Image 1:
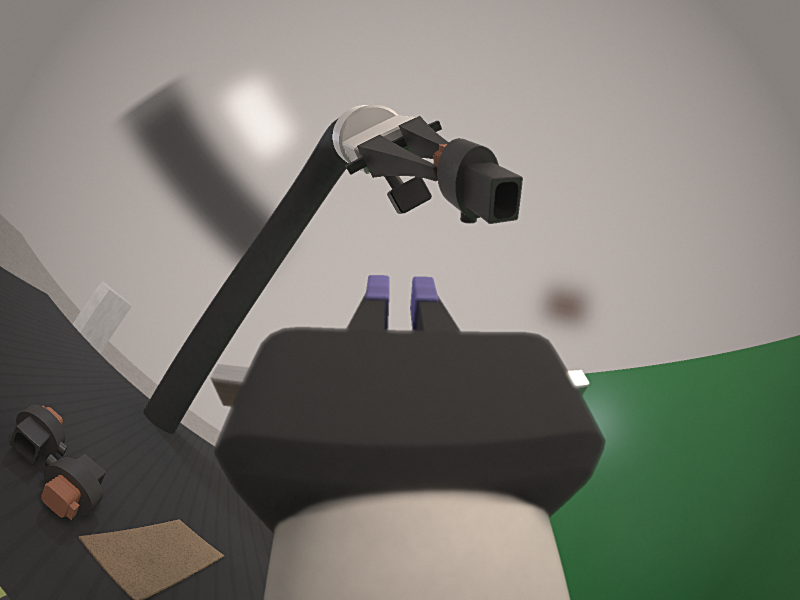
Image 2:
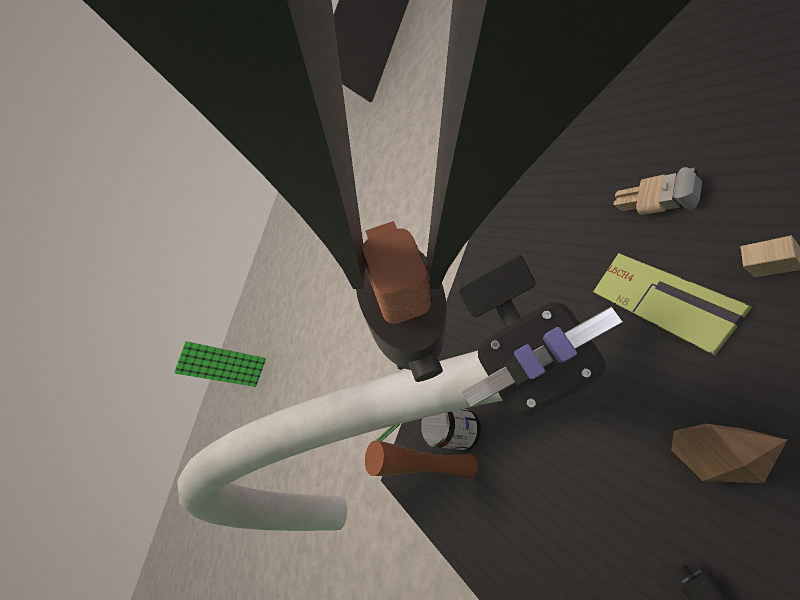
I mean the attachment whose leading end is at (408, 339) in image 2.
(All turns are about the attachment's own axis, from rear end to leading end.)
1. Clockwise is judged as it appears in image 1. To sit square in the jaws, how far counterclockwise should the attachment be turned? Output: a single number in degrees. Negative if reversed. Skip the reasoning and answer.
19

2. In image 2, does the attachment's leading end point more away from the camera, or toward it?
Away
